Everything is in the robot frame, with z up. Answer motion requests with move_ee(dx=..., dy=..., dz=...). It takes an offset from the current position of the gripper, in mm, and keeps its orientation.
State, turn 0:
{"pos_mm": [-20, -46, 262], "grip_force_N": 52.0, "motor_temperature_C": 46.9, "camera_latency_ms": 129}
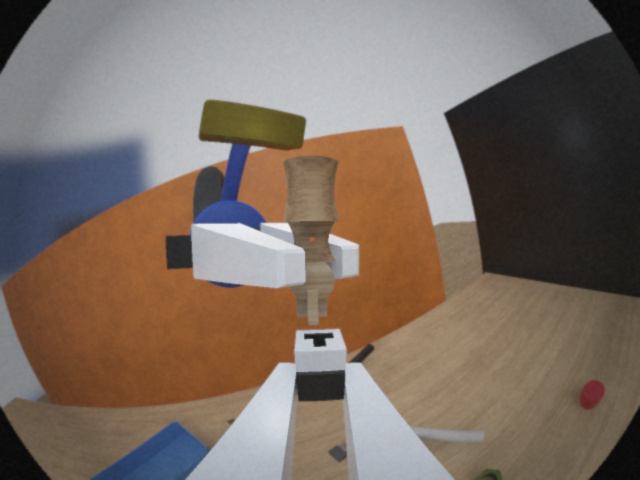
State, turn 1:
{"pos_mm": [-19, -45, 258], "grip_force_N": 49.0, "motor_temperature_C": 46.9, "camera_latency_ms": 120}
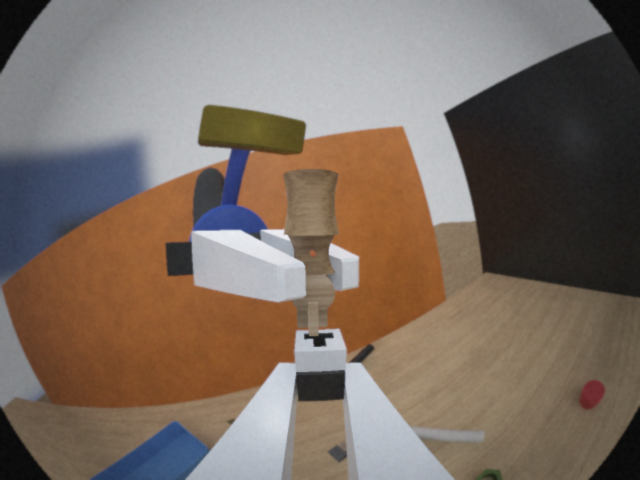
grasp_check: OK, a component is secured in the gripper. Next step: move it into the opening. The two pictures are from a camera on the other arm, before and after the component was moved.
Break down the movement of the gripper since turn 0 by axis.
[1, 1, -4]
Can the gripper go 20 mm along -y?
move_ee(dx=0, dy=-20, dz=0)
